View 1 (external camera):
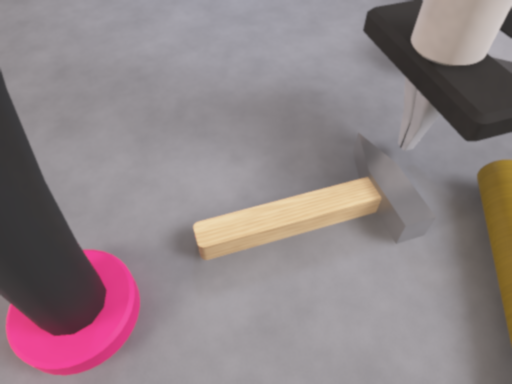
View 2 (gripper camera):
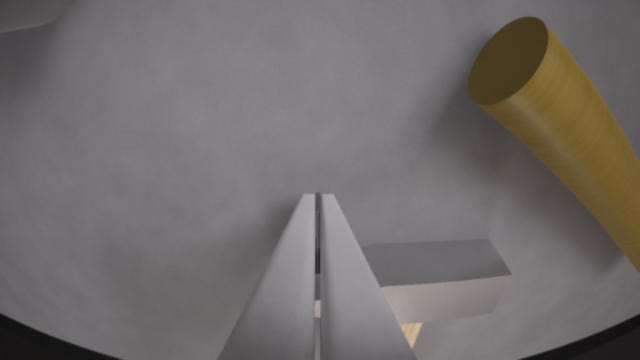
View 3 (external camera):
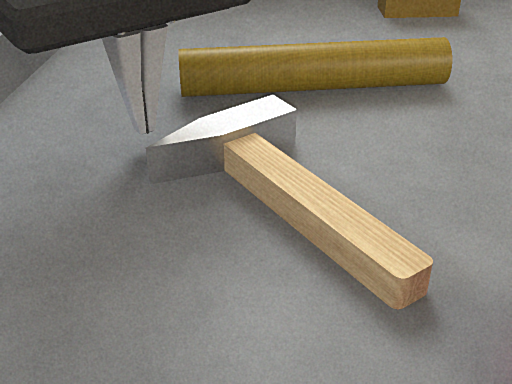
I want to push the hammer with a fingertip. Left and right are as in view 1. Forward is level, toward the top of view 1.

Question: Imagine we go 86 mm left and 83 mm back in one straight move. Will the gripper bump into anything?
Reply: Yes
